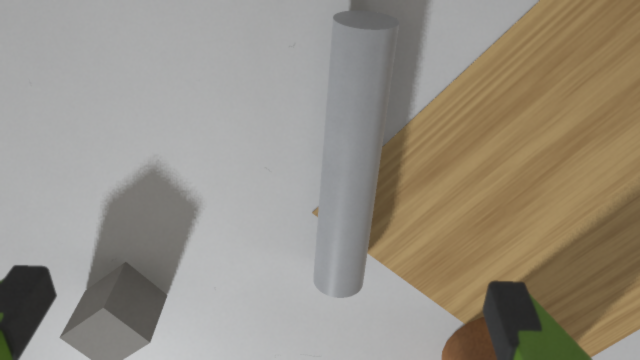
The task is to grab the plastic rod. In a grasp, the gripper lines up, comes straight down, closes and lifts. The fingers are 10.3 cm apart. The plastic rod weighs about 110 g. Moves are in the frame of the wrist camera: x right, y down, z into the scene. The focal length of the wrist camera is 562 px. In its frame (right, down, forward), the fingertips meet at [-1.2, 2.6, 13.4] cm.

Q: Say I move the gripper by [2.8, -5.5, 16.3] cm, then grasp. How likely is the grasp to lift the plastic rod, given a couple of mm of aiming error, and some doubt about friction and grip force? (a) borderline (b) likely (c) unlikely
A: b
